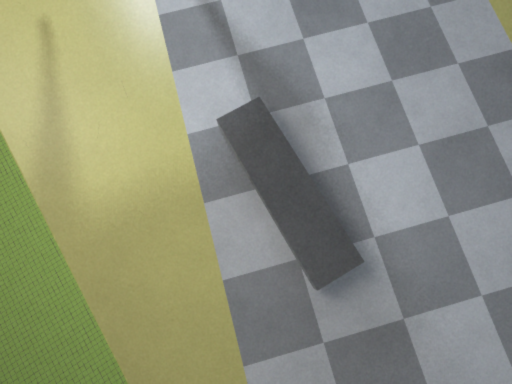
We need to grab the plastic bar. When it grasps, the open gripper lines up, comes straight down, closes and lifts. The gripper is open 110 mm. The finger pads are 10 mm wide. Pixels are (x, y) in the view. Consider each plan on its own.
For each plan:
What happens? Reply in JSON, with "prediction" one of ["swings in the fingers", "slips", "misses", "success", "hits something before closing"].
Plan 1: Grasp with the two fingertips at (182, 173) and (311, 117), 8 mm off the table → {"prediction": "success"}
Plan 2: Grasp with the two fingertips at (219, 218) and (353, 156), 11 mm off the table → {"prediction": "success"}
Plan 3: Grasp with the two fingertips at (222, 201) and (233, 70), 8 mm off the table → {"prediction": "slips"}
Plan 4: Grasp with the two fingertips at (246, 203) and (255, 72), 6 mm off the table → {"prediction": "slips"}
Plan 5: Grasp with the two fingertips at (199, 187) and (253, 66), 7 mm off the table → {"prediction": "slips"}
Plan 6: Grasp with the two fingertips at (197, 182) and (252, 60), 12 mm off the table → {"prediction": "slips"}
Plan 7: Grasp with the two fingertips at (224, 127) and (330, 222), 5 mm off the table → {"prediction": "hits something before closing"}
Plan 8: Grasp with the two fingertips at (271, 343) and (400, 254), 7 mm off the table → {"prediction": "misses"}
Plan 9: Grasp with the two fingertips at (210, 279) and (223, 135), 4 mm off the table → {"prediction": "hits something before closing"}
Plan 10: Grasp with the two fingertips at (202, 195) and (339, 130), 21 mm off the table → {"prediction": "misses"}
